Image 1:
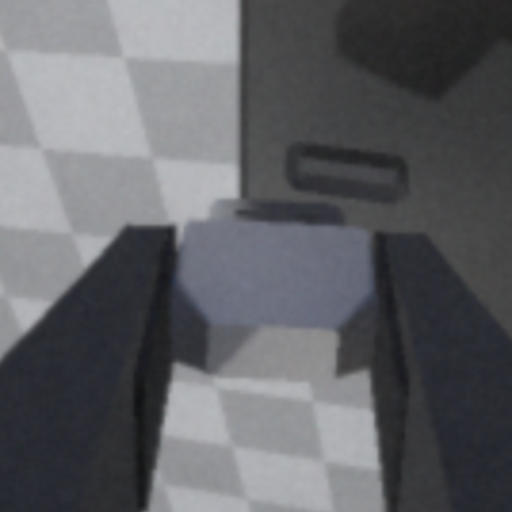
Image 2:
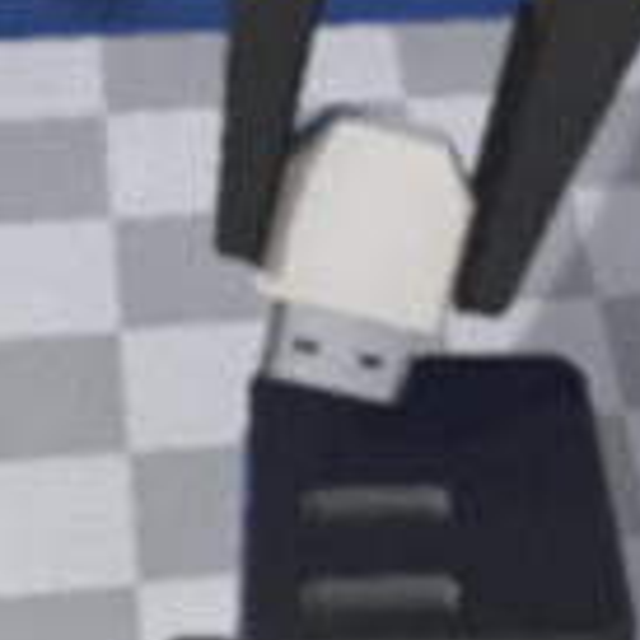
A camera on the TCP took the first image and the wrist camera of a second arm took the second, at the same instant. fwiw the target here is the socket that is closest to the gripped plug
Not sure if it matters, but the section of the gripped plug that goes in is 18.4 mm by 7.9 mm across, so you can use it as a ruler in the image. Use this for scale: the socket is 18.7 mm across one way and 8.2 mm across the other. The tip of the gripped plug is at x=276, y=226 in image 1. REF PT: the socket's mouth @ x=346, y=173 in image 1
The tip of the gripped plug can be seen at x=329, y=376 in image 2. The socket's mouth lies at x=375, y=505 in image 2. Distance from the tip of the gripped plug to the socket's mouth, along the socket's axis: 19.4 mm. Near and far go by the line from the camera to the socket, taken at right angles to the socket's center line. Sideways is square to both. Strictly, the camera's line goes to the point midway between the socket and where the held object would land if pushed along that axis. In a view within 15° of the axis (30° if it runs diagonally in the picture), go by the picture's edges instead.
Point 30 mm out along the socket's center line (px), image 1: x=291, y=273
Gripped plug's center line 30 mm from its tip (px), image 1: x=272, y=336
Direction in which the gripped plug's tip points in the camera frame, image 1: [0.03, -0.43, 0.90]
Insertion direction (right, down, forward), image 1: [0.29, -0.48, 0.83]
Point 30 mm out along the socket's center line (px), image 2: x=367, y=302
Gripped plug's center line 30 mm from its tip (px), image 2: x=384, y=155
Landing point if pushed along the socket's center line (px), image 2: x=336, y=504
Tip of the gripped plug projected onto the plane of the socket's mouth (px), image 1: x=312, y=166
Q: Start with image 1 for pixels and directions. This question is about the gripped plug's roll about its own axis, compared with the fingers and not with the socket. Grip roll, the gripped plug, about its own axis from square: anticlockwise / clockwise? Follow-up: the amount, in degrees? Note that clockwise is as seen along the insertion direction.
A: Clockwise, 1 deg
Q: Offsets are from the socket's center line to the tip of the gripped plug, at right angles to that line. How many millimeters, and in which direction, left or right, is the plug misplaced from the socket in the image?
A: 4.8 mm, left
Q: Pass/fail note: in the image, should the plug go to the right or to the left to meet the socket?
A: To the right
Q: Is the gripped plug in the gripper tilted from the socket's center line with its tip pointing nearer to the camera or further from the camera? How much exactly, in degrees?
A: Further, 11 deg
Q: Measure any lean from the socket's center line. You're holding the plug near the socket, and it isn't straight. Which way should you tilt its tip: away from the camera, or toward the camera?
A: toward
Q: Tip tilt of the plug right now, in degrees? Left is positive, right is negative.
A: +12°
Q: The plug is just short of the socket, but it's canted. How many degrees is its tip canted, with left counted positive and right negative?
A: +12°
